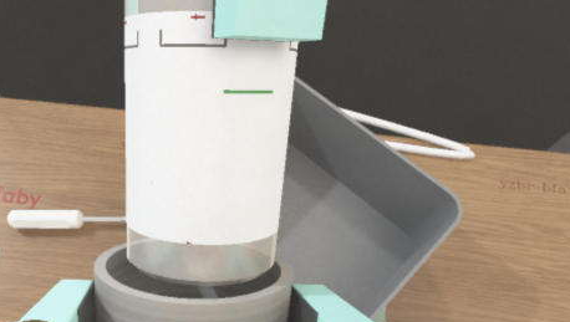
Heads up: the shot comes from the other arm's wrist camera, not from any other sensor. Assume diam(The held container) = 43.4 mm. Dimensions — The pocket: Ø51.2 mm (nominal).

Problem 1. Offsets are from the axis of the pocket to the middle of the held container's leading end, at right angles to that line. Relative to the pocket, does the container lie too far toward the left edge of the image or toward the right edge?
It lies too far toward the right edge.
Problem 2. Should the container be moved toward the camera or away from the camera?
toward the camera
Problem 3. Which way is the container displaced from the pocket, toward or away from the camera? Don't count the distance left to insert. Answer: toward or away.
away
